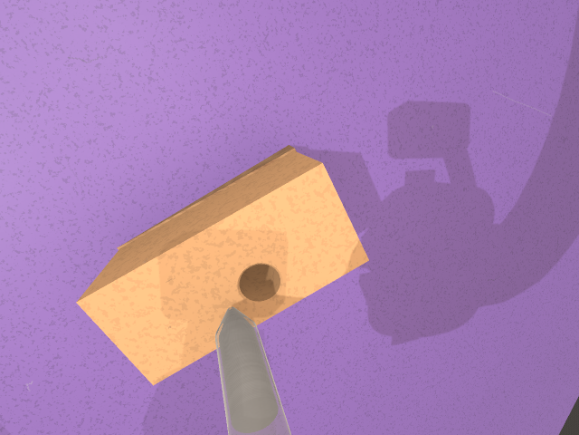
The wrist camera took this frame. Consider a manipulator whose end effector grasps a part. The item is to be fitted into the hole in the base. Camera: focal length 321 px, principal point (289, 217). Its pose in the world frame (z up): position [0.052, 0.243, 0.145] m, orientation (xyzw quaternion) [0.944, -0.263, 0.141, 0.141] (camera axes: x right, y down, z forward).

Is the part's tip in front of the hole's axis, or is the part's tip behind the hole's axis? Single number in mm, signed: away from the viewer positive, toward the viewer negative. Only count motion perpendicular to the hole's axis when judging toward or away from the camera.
8
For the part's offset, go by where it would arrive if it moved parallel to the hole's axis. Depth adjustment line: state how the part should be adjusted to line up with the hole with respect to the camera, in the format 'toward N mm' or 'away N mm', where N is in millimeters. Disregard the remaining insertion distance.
toward 8 mm
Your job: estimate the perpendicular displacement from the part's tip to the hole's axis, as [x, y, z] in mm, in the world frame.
[13.6, 2.4, 2.4]
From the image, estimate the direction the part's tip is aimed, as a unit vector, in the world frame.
[0.12, 0.13, -0.98]
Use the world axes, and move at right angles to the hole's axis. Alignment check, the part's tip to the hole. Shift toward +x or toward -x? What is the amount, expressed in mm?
+x, 14 mm
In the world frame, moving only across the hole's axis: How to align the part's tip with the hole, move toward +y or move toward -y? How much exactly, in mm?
+y, 2 mm
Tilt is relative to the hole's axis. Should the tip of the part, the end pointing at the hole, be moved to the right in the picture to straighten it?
Yes
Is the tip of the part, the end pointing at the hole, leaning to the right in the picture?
No
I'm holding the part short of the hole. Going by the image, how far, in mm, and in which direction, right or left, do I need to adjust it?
12 mm, right
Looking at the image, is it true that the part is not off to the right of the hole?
Yes
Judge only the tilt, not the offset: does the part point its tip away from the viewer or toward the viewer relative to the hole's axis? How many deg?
toward, 6°
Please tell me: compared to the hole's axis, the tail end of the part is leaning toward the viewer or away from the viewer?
away
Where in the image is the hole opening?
(260, 284)
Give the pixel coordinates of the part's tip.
(231, 310)
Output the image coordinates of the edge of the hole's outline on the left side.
(239, 287)
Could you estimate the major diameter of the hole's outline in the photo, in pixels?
42 px
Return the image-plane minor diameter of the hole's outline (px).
37 px
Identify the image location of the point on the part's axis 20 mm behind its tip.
(240, 350)
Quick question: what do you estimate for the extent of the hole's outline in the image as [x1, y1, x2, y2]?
[239, 265, 280, 302]
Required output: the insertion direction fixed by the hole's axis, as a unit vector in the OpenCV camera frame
[-0.19, -0.28, 0.94]
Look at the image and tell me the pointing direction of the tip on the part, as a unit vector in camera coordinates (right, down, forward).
[-0.30, -0.36, 0.88]
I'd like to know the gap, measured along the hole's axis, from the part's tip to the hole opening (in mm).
2 mm
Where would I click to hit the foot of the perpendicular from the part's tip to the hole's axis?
(261, 287)
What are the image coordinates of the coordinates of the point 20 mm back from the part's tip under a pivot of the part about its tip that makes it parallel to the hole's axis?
(232, 347)
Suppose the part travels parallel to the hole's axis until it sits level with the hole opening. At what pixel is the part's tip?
(231, 307)
